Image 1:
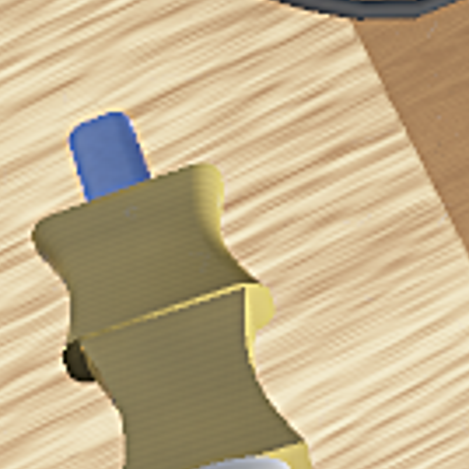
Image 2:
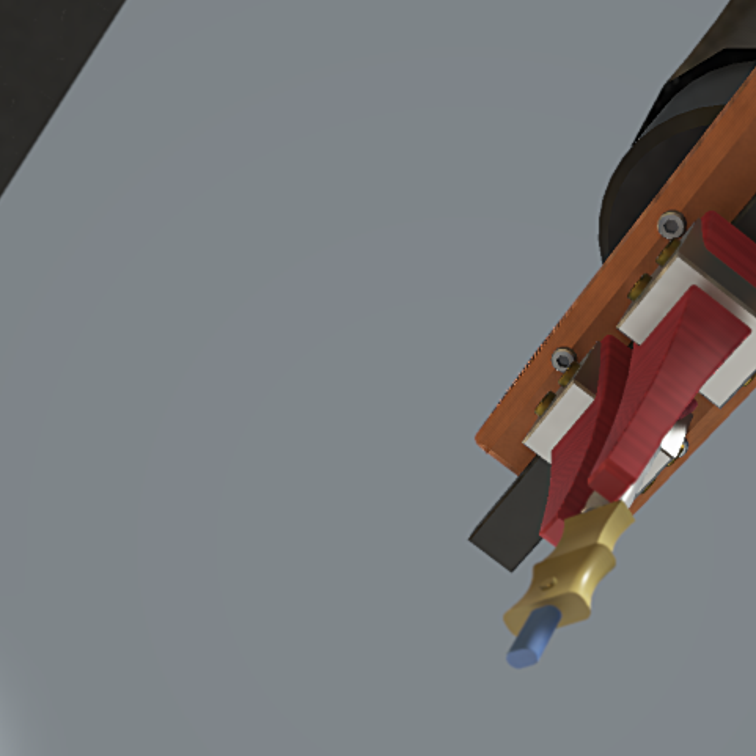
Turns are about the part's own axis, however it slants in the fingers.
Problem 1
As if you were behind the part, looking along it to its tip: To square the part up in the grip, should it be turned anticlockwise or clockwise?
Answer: Clockwise

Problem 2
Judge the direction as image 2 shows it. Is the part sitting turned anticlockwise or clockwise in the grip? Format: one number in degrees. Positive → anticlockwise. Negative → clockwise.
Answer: -24

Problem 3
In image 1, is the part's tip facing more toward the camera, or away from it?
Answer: Away
